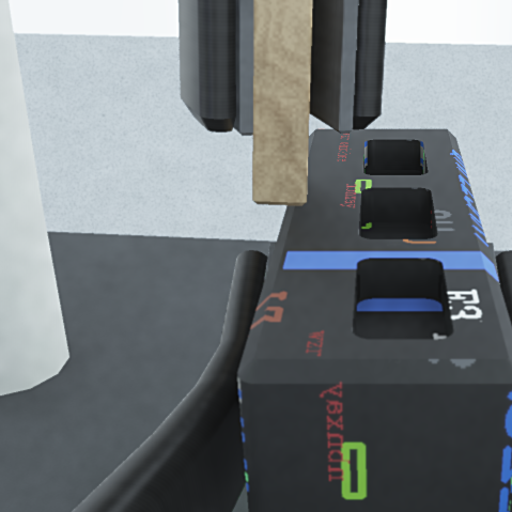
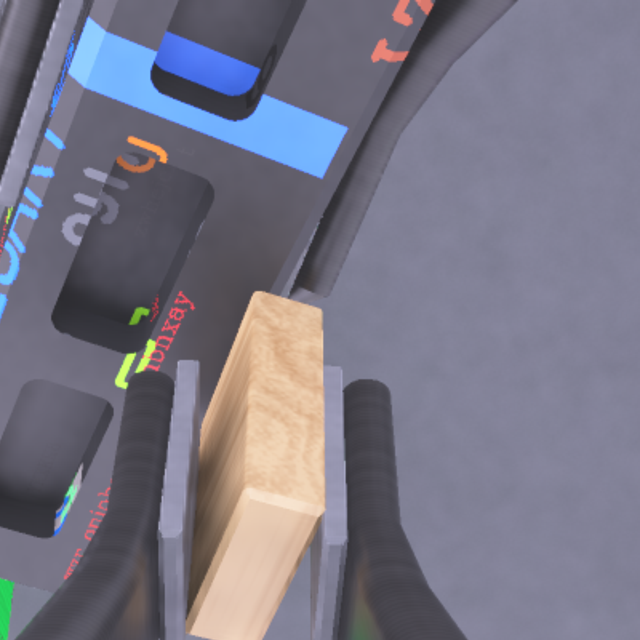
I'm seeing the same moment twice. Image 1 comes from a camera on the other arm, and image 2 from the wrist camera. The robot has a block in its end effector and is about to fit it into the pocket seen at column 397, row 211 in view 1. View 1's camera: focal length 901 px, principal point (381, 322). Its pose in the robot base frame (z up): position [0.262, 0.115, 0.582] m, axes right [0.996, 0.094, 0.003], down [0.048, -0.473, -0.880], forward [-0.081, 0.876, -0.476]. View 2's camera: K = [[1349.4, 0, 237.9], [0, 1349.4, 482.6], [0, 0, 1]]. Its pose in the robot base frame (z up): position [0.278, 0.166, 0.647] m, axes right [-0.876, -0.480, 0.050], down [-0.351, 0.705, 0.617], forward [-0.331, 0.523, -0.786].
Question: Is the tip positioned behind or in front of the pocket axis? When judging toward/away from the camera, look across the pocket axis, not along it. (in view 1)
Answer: Behind
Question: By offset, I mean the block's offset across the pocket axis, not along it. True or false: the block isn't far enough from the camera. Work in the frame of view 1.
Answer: False
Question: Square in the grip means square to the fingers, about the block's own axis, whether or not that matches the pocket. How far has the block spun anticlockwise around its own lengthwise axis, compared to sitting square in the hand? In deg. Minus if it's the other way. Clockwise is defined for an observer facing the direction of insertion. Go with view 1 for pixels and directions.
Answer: -17
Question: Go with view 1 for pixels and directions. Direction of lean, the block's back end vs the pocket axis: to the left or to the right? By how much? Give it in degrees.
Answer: Right, 4°
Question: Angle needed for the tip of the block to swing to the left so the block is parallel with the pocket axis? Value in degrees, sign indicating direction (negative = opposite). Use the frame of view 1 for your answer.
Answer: -4
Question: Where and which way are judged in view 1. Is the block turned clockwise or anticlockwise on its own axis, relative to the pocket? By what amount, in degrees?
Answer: Anticlockwise, 6°
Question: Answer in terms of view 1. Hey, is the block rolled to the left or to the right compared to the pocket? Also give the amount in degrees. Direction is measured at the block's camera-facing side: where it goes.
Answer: Right, 6°
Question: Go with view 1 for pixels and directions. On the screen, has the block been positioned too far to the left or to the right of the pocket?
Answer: It has been positioned too far to the left.
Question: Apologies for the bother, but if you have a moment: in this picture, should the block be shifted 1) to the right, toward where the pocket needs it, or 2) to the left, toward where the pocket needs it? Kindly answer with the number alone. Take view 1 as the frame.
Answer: 1
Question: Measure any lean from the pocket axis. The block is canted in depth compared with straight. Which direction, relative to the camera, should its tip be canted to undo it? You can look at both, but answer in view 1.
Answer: Away from the camera
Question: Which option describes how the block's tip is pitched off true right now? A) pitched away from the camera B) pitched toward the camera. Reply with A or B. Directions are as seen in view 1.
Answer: B
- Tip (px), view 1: (279, 187)
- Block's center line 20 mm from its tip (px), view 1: (282, 21)
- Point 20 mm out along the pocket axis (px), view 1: (398, 40)
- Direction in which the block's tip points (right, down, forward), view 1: [-0.06, 0.92, 0.40]
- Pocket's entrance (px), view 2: (130, 258)
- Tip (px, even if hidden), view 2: (259, 368)
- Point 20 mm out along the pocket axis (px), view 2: (123, 397)
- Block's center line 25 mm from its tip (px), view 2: (251, 560)
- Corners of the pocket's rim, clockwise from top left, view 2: (119, 146), (221, 184), (139, 359), (45, 328)
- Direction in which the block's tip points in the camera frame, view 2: [0.04, -0.66, 0.75]
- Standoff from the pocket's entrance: 1.2 mm
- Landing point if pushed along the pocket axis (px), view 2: (259, 360)
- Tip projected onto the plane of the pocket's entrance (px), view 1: (280, 196)
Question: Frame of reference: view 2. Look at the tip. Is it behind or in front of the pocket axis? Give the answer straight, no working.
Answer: Behind
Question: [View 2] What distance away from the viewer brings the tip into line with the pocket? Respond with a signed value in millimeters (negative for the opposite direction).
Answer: -11.0
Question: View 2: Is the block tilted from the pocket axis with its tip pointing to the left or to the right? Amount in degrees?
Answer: Right, 4°
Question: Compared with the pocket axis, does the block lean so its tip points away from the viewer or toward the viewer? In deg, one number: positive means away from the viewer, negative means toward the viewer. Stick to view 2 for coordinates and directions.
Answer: -1
